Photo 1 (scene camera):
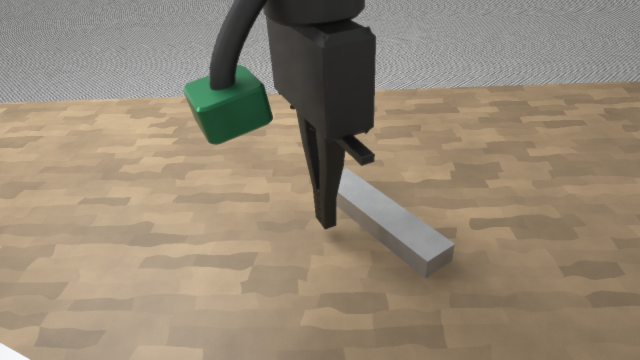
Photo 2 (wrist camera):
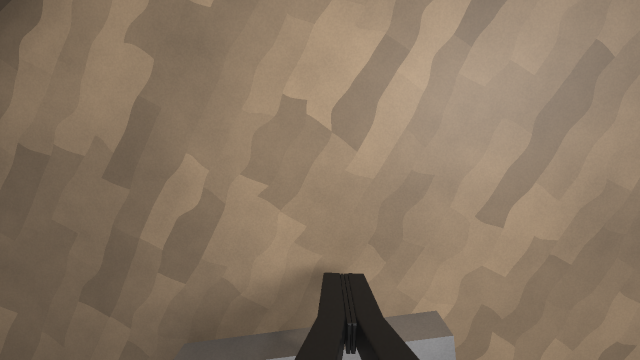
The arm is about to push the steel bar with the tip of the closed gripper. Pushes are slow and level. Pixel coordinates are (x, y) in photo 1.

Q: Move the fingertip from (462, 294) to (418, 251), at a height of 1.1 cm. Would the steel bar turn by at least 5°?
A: No
